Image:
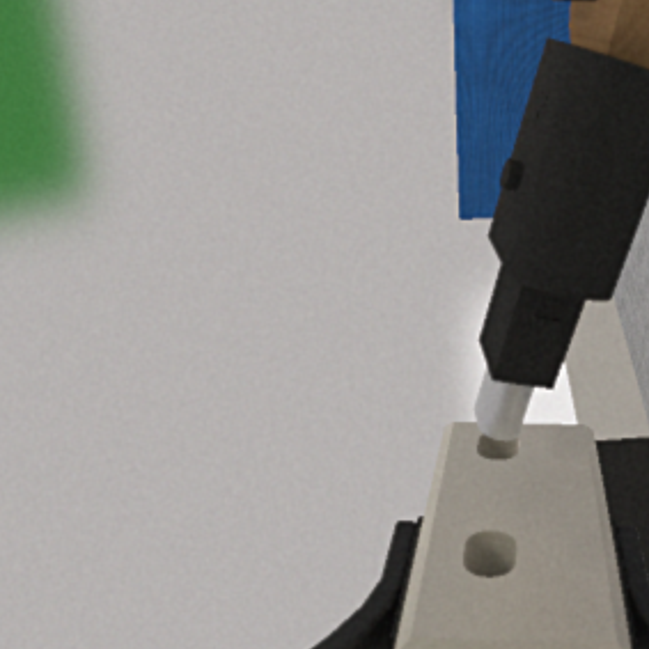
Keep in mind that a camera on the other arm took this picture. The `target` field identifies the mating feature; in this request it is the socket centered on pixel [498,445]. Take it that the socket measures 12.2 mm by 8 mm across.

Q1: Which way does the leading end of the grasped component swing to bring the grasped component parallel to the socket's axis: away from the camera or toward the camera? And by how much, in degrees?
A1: Toward, 6°
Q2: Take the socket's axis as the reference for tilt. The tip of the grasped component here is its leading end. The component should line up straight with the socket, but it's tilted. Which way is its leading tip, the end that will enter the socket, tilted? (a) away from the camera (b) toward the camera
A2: a
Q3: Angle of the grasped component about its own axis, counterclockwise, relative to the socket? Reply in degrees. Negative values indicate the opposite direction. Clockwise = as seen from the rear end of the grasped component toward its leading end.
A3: 13
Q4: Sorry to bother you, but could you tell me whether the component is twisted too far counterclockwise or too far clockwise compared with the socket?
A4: Counterclockwise
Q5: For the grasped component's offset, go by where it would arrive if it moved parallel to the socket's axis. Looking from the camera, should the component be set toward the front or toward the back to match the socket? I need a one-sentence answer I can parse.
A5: It should be set toward the back.
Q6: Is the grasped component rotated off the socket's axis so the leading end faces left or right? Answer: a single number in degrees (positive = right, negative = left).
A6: -15
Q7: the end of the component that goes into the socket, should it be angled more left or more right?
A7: right
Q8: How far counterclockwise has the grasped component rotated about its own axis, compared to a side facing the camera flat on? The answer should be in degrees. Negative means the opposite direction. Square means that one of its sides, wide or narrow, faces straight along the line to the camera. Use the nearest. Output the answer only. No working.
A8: 20
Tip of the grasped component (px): [495, 422]
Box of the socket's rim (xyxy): [476, 431, 518, 459]
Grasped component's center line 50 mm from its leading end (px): [588, 140]
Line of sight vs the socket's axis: 63°
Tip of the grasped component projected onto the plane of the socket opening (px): [495, 477]
